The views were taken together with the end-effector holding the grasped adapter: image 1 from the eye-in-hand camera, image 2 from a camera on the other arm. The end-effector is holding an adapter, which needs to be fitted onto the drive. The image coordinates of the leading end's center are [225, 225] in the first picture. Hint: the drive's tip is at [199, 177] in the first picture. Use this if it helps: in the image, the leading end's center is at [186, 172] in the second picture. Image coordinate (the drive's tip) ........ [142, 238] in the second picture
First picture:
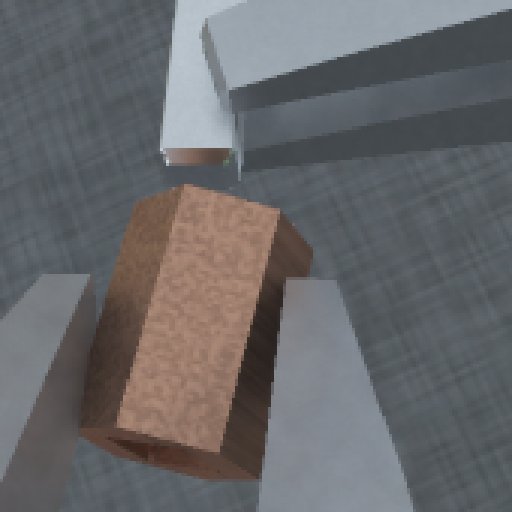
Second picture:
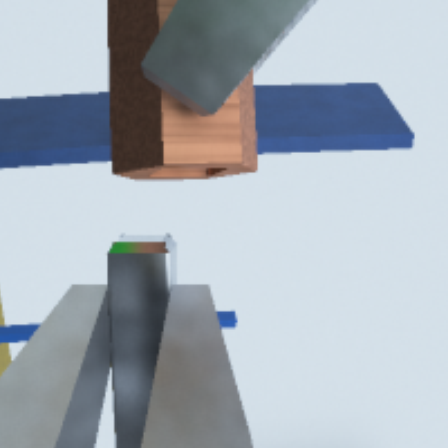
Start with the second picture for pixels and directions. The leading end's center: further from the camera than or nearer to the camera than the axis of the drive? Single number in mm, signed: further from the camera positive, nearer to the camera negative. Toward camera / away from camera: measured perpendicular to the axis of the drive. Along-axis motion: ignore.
-7

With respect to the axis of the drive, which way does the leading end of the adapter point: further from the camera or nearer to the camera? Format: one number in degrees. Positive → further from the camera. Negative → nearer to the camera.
-11

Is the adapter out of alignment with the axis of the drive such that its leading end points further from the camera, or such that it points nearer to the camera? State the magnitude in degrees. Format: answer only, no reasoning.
11° nearer

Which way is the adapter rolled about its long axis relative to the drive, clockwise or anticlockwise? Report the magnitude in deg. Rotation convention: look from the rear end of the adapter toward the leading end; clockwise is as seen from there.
19° anticlockwise
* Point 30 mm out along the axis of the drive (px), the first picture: [186, 346]
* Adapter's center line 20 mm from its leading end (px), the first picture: [192, 346]
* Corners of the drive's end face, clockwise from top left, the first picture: [164, 161], [228, 162], [233, 192], [172, 191]
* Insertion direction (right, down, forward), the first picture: [0.02, -0.92, 0.40]
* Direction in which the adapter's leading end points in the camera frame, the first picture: [0.21, -0.92, 0.34]
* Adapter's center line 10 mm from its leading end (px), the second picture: [184, 121]
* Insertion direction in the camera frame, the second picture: [0.00, 0.98, 0.20]
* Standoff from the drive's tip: 14 mm
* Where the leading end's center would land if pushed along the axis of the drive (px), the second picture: [187, 242]
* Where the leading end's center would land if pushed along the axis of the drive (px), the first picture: [230, 149]
